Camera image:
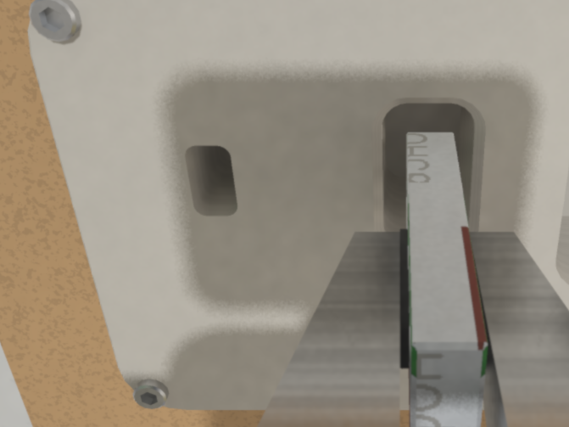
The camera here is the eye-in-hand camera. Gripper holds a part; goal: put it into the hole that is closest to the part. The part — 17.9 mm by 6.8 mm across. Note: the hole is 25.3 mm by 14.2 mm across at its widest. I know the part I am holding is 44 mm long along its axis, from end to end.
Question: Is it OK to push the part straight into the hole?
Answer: Yes. It's lined up and straight, so guide it straight in.
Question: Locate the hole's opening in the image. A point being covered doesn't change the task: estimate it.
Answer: x=427, y=181
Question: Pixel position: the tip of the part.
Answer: x=428, y=184
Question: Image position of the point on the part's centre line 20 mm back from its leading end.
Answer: x=434, y=263
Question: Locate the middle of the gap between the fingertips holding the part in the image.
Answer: x=433, y=246
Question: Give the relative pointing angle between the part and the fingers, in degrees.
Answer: 0.4
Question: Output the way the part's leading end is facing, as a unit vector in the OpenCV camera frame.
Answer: [0.00, -0.50, 0.87]
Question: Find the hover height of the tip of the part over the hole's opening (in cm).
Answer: 0.38
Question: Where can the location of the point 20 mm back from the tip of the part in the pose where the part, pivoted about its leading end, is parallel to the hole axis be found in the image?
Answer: x=434, y=262
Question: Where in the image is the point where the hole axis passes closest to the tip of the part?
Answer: x=428, y=194
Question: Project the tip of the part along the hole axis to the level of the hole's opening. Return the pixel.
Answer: x=427, y=172
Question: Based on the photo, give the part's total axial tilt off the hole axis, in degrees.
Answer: 0.2
